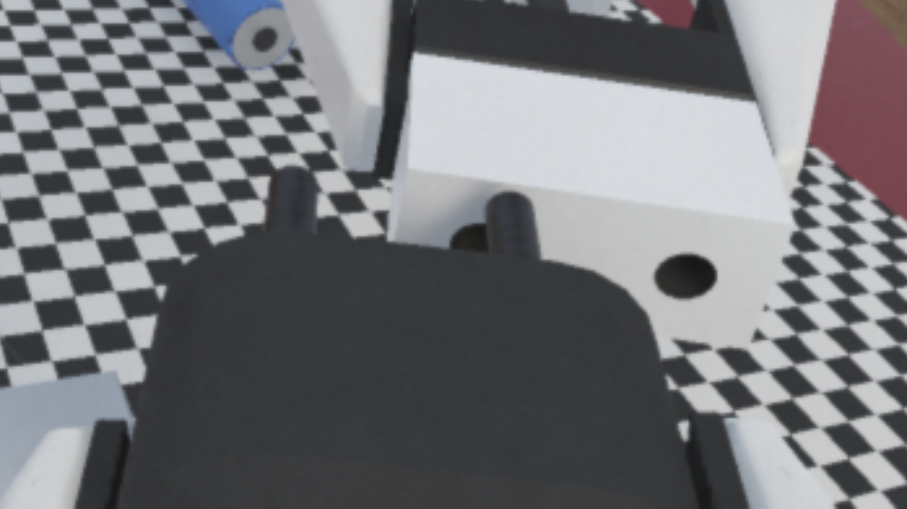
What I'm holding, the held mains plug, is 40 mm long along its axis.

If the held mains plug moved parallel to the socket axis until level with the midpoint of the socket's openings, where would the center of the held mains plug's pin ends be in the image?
(402, 175)
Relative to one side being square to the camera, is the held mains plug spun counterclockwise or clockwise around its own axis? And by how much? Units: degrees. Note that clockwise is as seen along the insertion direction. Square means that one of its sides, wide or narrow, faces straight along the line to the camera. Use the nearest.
clockwise, 10°
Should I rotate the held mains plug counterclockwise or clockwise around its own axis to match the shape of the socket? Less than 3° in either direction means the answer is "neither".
neither
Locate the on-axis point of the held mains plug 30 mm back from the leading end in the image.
(408, 485)
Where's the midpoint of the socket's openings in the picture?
(583, 261)
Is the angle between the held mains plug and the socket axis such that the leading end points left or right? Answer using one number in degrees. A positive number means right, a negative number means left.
-3
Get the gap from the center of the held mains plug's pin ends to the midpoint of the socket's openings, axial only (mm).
2 mm
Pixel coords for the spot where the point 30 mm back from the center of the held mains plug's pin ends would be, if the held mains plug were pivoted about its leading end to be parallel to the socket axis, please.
(384, 500)
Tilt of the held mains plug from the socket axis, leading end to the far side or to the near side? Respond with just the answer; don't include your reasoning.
far side
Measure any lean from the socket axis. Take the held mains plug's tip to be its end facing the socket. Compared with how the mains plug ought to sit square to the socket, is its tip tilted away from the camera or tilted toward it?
Away from the camera
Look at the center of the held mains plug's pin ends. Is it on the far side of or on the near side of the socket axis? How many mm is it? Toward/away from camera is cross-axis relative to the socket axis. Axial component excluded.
near side, 10 mm
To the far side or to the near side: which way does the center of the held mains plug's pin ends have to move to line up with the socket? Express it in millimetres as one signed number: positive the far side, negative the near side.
+10
